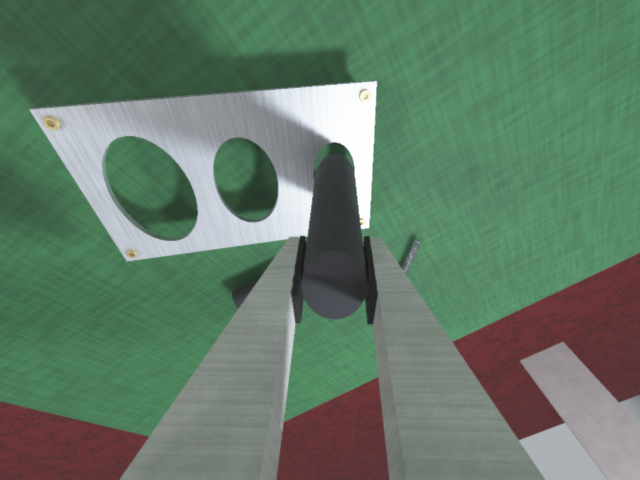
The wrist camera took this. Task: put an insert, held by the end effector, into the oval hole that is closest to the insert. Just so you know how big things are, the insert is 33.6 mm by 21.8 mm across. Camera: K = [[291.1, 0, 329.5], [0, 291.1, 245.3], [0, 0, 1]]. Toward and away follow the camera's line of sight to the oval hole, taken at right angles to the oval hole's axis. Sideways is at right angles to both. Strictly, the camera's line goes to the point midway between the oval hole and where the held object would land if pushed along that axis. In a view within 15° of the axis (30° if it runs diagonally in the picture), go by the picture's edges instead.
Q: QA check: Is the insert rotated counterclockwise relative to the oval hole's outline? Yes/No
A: No
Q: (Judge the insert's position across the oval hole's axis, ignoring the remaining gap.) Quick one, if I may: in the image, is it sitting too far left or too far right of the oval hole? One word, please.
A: left
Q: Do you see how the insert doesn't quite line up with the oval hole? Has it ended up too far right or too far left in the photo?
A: It's ended up too far left.
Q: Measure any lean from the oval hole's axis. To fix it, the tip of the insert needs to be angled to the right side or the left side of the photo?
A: It needs to be angled to the left side.
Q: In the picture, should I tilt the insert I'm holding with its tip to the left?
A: Yes
